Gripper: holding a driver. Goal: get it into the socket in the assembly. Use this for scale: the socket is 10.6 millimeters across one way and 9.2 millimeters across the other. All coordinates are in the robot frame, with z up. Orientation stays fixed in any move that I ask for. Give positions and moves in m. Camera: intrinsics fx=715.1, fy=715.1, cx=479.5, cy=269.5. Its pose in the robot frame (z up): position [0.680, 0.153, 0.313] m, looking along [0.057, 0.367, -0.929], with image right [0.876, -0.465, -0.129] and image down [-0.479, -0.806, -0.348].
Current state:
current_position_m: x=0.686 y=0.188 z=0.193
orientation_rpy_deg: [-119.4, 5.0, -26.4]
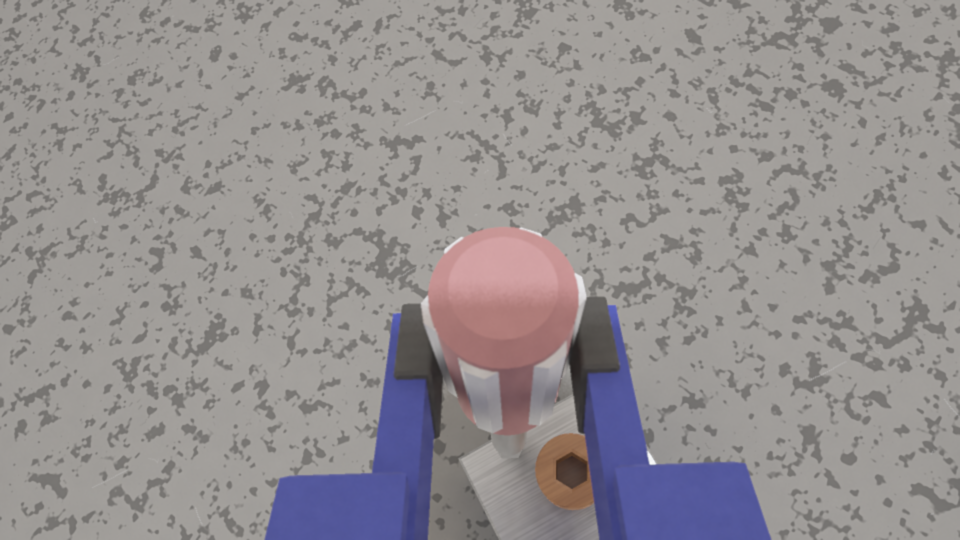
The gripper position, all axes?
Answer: x=0.686 y=0.188 z=0.193

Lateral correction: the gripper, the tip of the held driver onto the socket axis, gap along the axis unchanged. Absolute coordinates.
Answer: x=0.698 y=0.173 z=0.193
